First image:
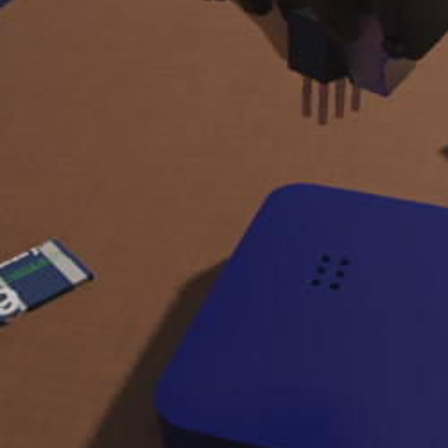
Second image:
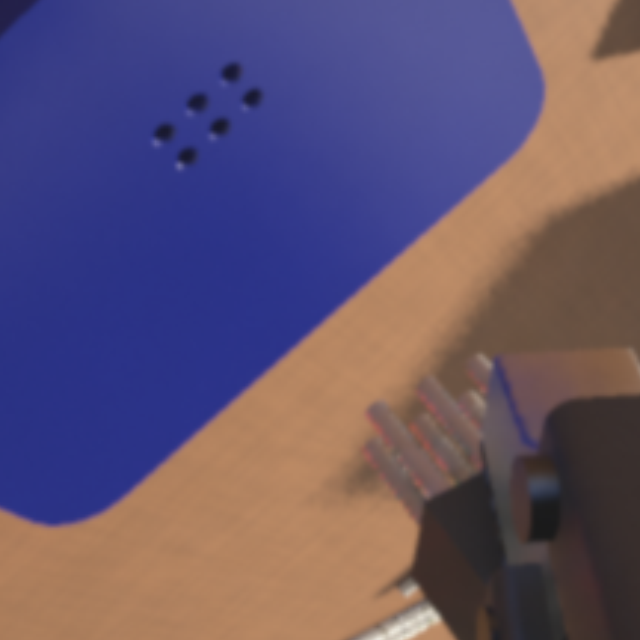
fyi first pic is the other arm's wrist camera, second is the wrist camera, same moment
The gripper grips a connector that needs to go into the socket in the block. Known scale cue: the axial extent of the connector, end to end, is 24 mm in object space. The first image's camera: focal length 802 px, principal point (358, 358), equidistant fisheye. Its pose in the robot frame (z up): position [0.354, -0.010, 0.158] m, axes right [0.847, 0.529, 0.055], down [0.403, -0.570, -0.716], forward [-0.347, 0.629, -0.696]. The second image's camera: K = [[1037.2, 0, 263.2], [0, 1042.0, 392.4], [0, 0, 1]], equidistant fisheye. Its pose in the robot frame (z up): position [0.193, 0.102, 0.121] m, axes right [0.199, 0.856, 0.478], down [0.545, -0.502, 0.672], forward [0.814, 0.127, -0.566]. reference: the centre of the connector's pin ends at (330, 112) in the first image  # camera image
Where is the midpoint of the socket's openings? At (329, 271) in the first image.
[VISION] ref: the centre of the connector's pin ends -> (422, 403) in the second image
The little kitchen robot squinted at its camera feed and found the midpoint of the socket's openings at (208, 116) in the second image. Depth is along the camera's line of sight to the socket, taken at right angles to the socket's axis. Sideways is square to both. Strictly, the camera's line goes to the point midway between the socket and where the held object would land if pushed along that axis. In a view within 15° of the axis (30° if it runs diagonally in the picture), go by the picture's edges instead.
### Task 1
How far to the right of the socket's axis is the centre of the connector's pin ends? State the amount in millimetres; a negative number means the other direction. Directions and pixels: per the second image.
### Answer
-2.4

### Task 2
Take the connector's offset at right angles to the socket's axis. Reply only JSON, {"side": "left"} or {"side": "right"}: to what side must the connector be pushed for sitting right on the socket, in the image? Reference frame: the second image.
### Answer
{"side": "right"}

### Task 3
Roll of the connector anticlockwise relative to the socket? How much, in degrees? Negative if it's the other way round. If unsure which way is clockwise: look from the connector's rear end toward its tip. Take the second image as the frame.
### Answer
-30

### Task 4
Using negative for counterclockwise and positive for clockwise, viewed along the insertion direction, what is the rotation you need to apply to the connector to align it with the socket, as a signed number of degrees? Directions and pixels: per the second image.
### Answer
-30°

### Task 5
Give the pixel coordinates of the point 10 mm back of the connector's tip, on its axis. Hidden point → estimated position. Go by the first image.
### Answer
(333, 71)

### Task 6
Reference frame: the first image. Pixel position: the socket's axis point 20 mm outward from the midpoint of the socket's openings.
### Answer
(332, 206)

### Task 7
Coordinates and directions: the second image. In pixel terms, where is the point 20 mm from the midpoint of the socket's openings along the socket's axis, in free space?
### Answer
(295, 214)

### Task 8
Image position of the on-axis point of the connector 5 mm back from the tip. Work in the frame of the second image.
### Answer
(455, 444)

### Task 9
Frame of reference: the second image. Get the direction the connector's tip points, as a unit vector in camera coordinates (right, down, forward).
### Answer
[-0.48, -0.68, 0.56]

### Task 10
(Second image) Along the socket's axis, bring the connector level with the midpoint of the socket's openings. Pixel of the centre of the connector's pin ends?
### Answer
(189, 126)

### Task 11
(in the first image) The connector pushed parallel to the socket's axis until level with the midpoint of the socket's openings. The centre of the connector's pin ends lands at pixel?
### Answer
(324, 276)

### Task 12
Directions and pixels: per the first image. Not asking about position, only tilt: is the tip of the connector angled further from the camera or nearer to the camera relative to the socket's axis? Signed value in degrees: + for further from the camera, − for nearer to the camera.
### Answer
0
